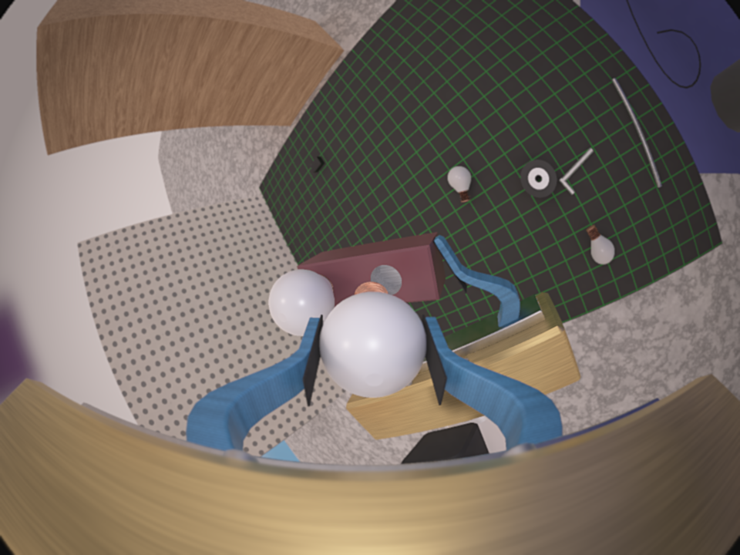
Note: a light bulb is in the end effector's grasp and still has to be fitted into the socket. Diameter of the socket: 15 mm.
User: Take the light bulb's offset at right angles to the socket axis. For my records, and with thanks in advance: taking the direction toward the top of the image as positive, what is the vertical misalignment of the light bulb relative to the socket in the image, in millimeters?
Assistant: +1.1 mm
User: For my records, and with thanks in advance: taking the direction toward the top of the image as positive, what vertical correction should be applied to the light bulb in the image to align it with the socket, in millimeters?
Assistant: -1.1 mm
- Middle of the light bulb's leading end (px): (371, 297)
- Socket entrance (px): (385, 280)
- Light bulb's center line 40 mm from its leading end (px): (373, 361)
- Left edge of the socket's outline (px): (370, 278)
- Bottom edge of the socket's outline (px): (385, 295)
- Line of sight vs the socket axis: 28°
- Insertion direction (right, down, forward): [0.35, -0.35, 0.87]
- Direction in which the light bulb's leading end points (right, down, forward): [-0.01, -0.37, 0.93]
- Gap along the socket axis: 0.0209 m
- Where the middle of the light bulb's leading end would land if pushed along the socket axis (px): (387, 278)
